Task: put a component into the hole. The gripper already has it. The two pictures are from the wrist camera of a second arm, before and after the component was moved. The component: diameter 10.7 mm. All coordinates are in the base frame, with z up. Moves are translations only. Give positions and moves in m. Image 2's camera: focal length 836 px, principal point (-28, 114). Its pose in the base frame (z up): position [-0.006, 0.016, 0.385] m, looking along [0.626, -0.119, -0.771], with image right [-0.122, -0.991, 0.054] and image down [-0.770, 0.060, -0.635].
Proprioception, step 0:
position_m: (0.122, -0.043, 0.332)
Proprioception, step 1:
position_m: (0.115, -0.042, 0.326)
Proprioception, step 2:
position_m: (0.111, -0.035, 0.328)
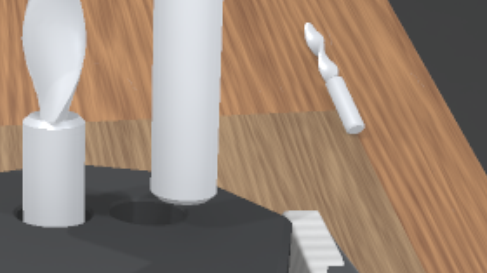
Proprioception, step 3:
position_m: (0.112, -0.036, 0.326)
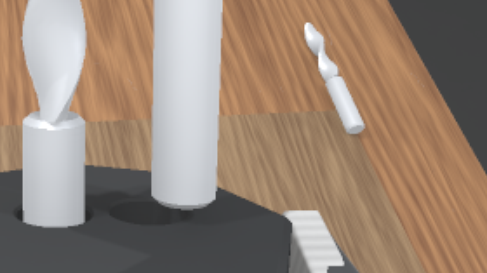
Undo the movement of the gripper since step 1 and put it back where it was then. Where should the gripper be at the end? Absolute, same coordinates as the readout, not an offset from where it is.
(0.115, -0.042, 0.326)
